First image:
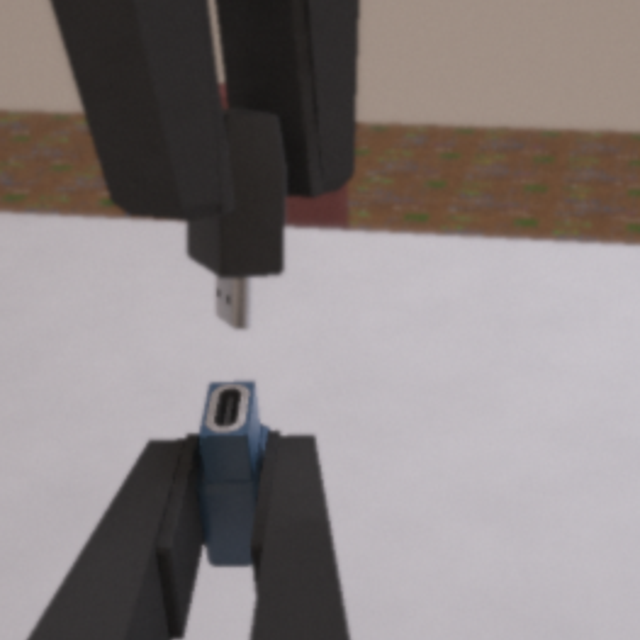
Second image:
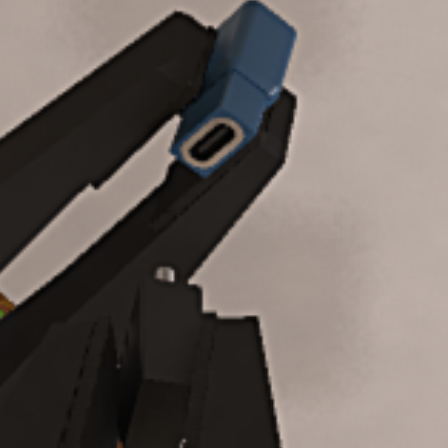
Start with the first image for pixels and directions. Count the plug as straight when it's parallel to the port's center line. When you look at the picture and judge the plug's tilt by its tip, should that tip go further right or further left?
The tip should go further right.
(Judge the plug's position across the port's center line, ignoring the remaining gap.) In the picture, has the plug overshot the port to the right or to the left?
It has overshot to the right.
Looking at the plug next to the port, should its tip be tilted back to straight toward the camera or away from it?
Its tip should be tilted back away from the camera.
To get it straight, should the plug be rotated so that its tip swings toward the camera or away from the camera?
Away from the camera
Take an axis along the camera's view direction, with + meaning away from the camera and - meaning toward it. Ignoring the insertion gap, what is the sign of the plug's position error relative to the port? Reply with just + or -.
-
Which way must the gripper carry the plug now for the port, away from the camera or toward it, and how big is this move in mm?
Away from the camera, 10 mm.
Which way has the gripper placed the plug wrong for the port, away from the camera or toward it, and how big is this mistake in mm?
Toward the camera, 10 mm.
